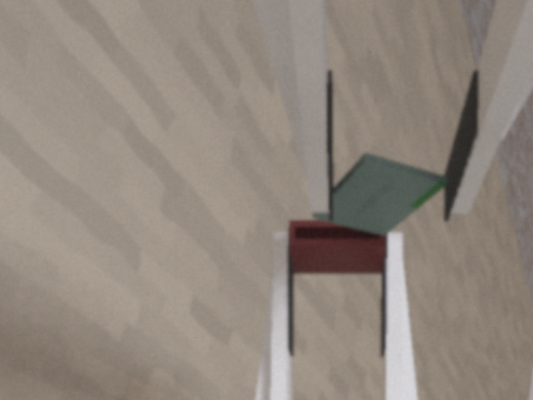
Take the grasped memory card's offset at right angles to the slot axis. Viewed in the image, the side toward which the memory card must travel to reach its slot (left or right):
Left
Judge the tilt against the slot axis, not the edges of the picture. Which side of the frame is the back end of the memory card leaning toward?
Right
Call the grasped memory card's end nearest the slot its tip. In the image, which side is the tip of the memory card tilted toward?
Left
